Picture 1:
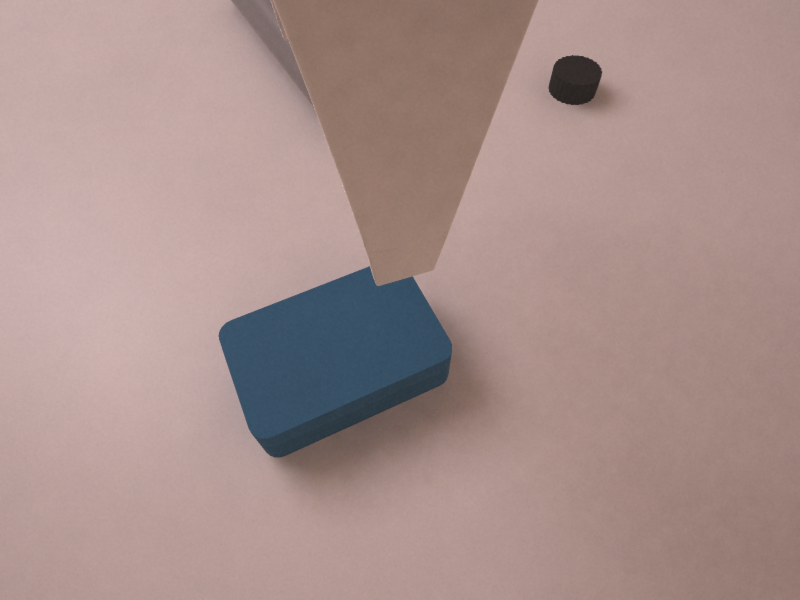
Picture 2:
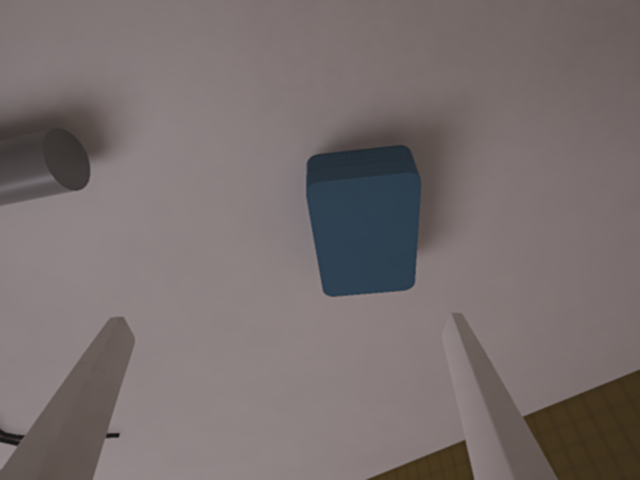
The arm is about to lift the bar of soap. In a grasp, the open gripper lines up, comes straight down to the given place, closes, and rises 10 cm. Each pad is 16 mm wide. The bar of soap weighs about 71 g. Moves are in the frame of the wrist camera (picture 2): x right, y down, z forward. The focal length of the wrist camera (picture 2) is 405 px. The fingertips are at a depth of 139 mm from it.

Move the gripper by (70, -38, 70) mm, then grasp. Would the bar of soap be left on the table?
Yes.

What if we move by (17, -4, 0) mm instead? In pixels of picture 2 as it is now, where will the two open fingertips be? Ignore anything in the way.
(179, 316) and (495, 312)

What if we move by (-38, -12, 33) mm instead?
(76, 282) and (331, 280)

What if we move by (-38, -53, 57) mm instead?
(105, 192) and (329, 190)
